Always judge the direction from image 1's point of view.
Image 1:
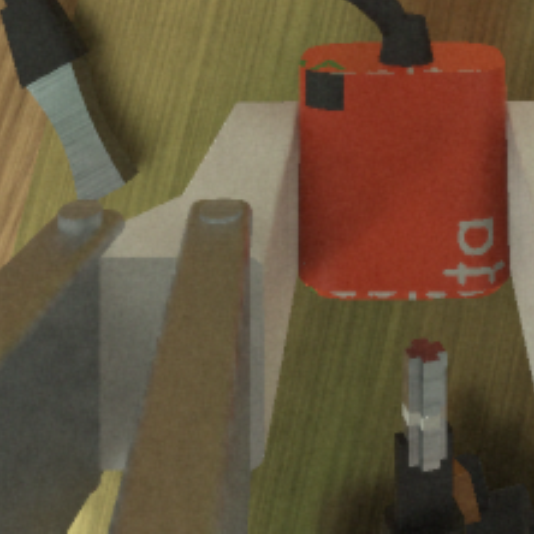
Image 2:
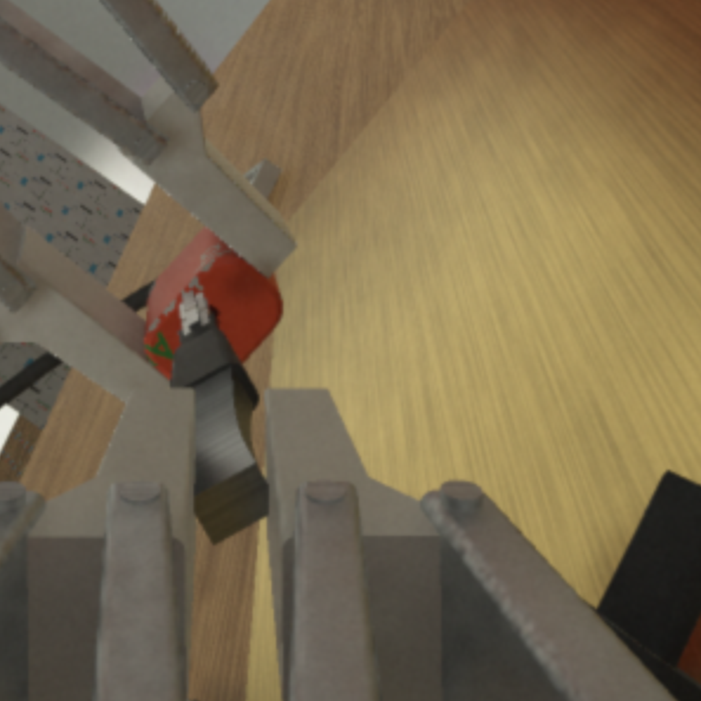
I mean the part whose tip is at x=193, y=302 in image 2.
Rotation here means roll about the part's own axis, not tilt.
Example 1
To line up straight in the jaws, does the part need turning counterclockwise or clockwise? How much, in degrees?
Counterclockwise, 27 deg

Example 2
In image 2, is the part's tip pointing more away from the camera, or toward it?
Away

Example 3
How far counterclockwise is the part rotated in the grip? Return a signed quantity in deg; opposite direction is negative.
-27
